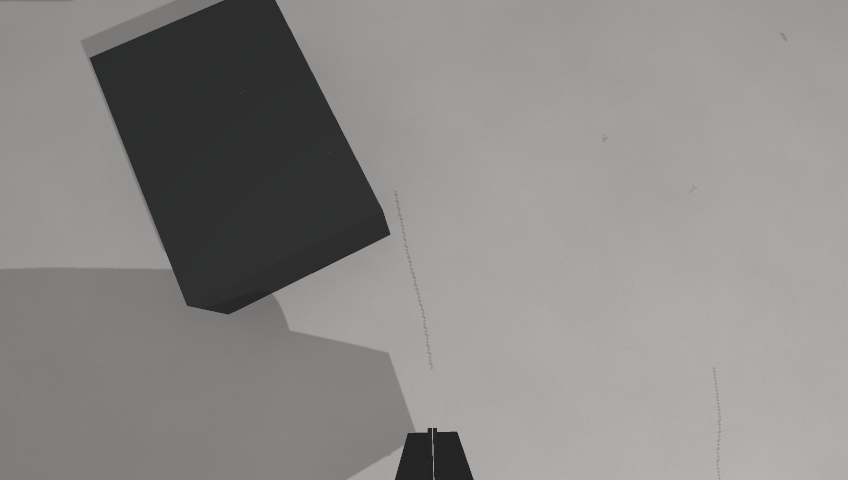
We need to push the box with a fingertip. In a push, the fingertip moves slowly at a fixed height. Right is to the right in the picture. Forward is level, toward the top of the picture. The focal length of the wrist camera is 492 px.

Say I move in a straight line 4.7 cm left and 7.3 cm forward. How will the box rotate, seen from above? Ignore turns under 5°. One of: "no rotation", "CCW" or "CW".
no rotation
